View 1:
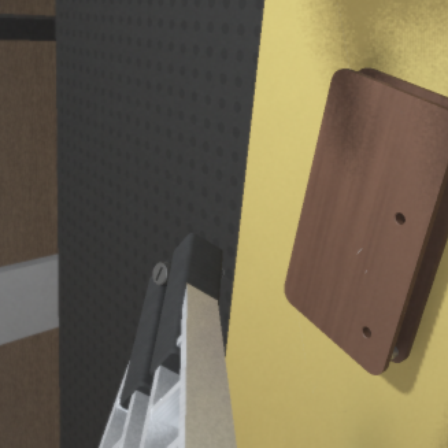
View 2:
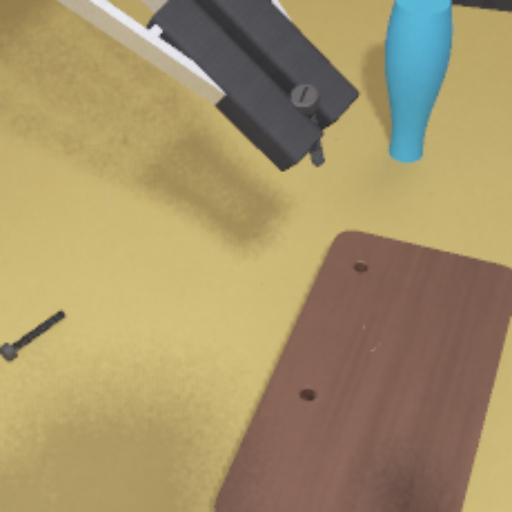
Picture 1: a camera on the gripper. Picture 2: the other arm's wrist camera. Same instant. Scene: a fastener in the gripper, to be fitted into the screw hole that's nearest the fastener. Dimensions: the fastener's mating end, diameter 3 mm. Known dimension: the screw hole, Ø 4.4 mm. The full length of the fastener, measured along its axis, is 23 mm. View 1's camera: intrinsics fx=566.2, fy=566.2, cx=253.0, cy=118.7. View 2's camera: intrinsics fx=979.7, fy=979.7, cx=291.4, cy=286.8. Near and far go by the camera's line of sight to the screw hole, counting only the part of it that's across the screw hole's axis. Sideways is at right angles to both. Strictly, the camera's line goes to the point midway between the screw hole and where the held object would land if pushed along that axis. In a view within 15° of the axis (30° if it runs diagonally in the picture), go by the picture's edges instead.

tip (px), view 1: (221, 273)
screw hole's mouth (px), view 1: (399, 219)
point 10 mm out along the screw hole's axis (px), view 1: (383, 224)
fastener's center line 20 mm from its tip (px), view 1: (168, 273)
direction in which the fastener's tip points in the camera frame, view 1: [0.64, 0.20, 0.74]
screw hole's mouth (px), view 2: (308, 393)
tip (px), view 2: (318, 161)
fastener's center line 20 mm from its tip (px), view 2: (306, 105)
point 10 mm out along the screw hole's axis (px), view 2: (308, 371)
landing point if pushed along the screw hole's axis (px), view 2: (310, 393)
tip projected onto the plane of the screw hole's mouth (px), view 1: (398, 219)

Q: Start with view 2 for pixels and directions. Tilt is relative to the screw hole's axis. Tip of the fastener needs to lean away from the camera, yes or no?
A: No

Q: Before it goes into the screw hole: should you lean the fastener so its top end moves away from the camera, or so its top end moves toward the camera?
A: away

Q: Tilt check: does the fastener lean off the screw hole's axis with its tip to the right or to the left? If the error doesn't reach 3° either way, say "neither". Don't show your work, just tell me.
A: right

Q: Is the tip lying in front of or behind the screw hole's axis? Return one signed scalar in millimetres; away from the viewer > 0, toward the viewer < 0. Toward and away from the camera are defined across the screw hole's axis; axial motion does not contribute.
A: 0
